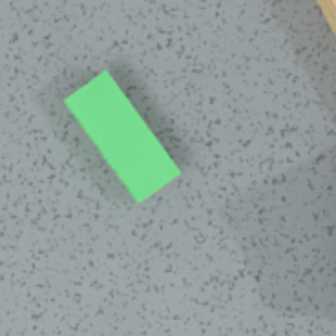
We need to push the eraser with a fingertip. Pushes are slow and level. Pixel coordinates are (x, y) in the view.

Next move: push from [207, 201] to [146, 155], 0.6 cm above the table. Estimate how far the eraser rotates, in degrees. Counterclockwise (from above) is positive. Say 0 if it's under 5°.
0
